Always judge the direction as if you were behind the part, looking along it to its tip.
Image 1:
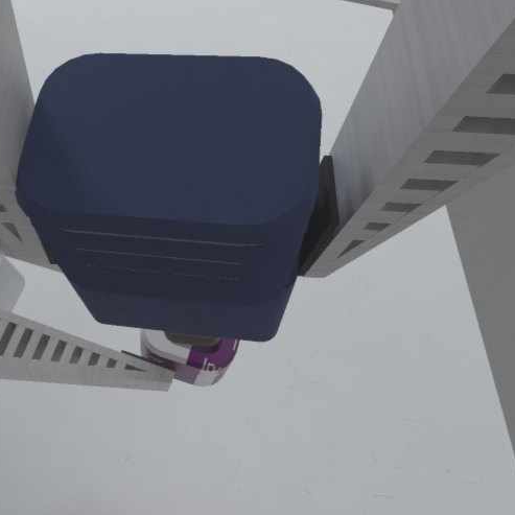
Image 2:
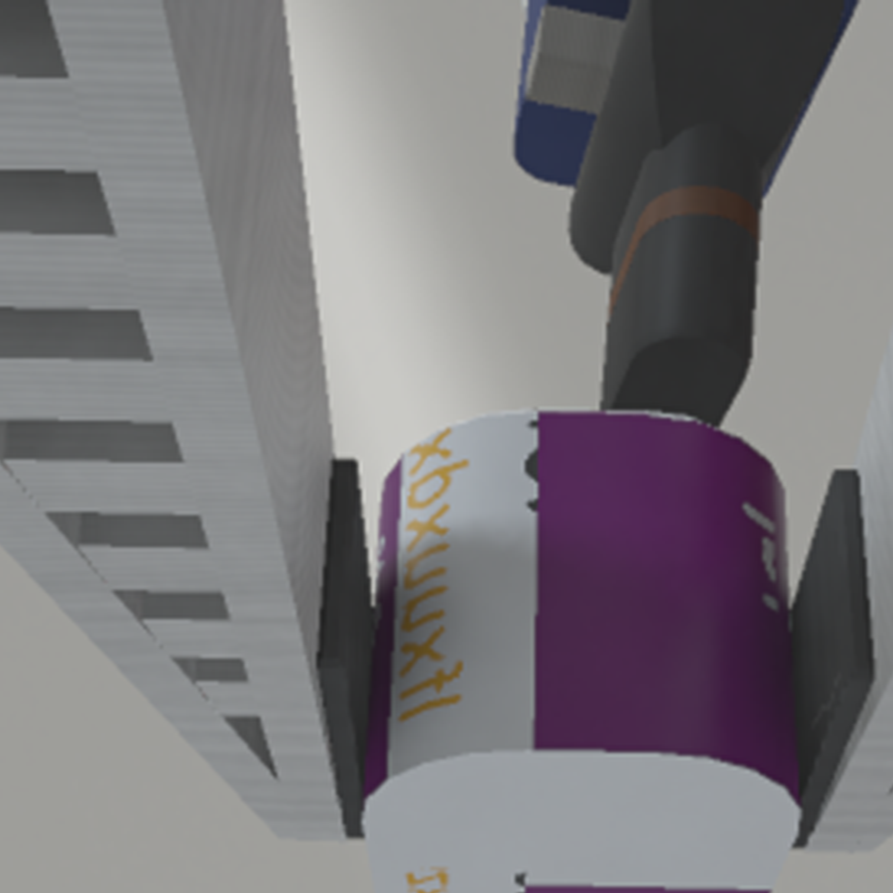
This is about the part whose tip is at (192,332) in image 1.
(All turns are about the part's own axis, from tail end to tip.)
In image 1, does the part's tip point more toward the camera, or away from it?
away
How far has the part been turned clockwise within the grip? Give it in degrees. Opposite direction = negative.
6.5
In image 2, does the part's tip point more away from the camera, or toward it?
toward
